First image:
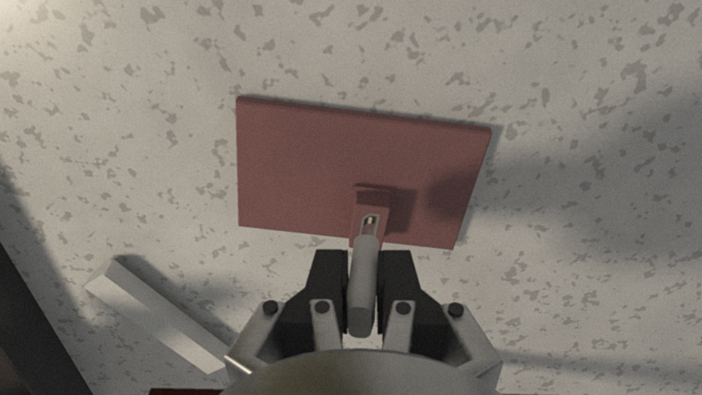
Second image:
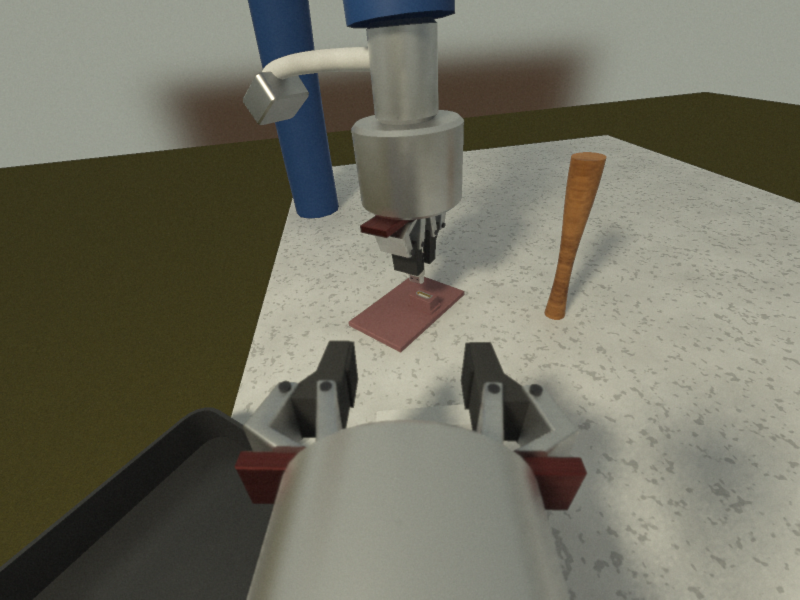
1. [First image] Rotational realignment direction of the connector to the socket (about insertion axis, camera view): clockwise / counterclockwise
clockwise

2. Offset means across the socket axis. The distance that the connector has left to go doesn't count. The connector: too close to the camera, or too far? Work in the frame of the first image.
Too close

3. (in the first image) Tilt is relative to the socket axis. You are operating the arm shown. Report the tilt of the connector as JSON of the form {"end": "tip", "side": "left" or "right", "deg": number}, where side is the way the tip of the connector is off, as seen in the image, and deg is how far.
{"end": "tip", "side": "right", "deg": 4}

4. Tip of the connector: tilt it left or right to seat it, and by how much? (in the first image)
Left by 4°
